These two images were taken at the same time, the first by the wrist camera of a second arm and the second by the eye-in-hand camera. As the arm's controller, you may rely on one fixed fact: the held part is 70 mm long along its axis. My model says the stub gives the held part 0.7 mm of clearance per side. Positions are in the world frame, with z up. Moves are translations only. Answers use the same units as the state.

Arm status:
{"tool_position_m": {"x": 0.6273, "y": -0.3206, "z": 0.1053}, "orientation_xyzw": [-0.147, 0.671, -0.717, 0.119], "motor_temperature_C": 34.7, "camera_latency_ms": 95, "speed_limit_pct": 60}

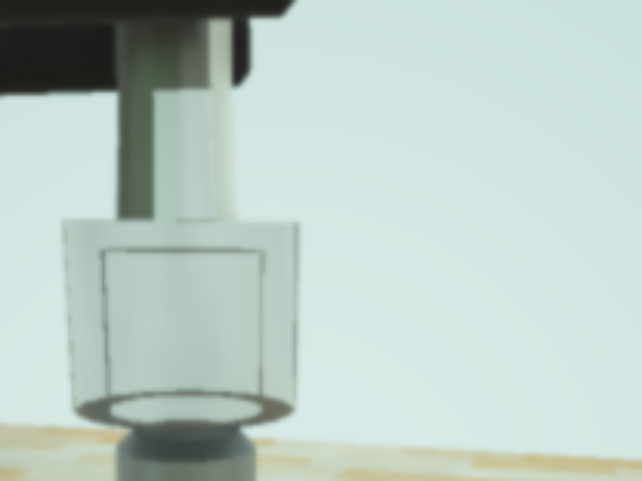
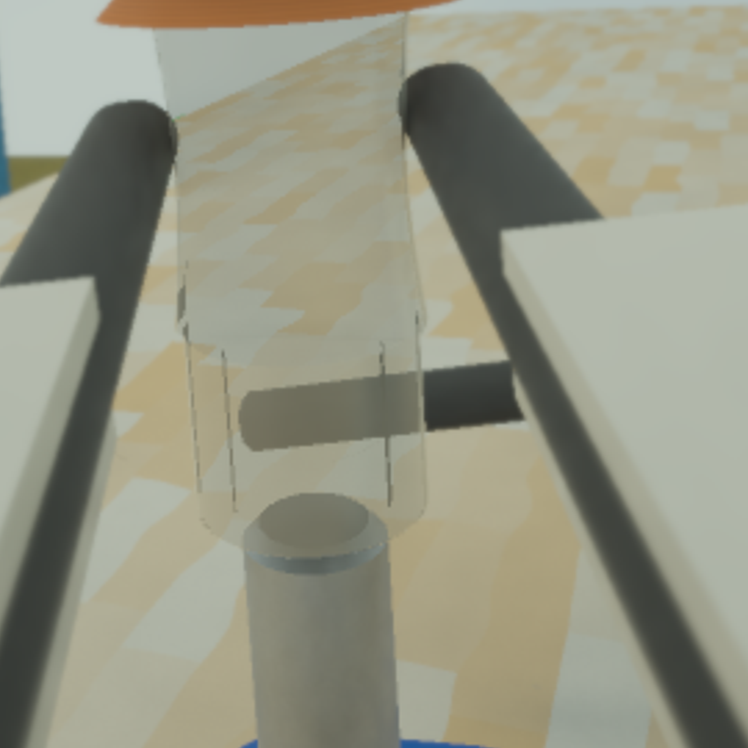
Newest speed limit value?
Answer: 60%
